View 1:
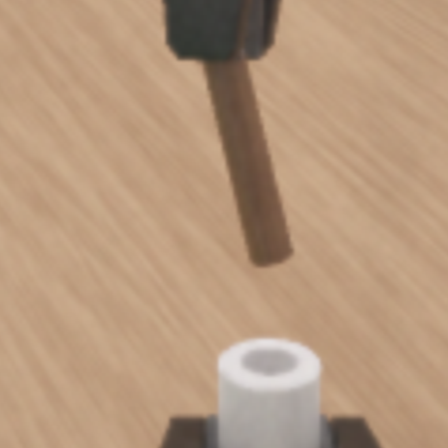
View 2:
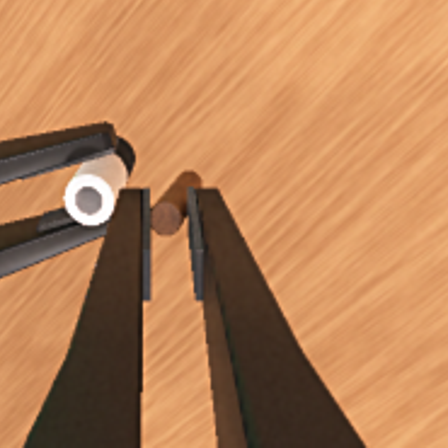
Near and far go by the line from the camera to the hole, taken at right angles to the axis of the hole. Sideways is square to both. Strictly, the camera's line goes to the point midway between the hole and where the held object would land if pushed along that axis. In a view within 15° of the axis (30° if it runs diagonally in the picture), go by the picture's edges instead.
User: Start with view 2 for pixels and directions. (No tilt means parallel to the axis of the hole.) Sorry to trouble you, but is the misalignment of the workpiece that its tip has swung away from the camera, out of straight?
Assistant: Yes
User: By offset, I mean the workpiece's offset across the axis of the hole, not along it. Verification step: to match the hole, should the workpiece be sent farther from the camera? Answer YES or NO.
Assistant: YES
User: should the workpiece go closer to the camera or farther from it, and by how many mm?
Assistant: farther from the camera, 14.8 mm
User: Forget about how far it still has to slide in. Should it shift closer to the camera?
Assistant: No
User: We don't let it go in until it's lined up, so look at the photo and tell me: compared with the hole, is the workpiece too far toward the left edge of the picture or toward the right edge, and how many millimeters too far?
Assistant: Toward the right edge, 18.5 mm
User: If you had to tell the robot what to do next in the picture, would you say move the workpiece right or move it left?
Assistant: I'd say move it left.
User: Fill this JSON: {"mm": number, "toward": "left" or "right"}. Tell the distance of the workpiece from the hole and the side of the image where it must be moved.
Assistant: {"mm": 18.5, "toward": "left"}
